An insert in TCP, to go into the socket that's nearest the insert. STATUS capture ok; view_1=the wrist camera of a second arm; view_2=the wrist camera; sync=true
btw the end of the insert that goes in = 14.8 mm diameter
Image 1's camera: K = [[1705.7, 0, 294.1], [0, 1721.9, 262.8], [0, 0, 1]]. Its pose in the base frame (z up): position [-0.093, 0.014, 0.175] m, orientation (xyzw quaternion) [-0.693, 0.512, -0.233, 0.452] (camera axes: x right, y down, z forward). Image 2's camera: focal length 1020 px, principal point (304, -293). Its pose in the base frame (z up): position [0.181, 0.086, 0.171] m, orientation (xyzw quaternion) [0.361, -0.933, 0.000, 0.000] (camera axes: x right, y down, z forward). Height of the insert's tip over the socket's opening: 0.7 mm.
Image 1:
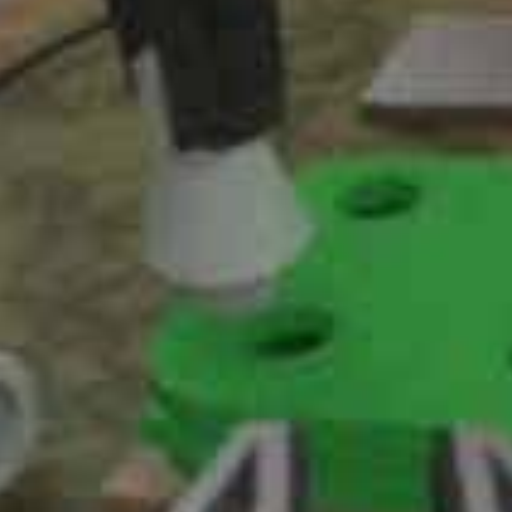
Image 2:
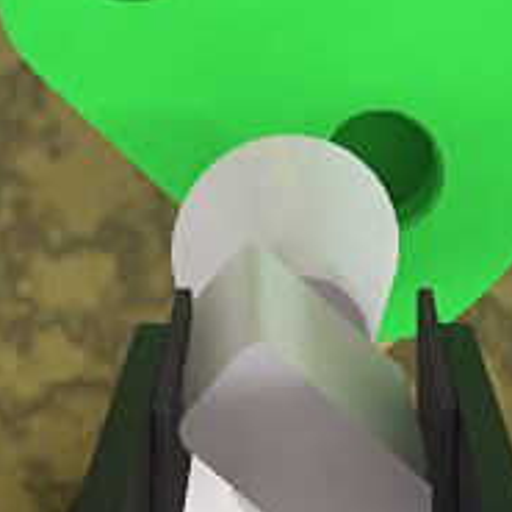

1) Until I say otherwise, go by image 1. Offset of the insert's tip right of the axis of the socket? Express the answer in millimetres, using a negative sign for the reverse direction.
-7.4
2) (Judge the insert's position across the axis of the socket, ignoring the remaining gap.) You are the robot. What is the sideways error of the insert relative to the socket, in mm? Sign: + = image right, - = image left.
-7.4 mm
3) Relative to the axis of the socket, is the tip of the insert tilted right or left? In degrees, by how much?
Left, 1°
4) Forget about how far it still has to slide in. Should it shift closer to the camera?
Yes
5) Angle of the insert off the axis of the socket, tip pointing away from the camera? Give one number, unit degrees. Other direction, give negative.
4
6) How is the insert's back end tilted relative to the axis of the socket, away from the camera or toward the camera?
Toward
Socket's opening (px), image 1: (284, 328)
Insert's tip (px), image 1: (235, 296)
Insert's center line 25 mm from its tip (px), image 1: (215, 173)
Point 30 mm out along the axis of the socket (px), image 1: (258, 170)
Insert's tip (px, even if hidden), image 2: (281, 202)
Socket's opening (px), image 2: (379, 172)
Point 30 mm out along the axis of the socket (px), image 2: (399, 292)
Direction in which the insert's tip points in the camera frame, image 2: [-0.08, 0.00, 1.00]
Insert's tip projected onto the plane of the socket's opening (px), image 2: (281, 200)
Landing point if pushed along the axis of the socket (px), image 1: (236, 299)
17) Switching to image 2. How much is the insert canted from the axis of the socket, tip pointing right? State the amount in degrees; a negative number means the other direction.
-4
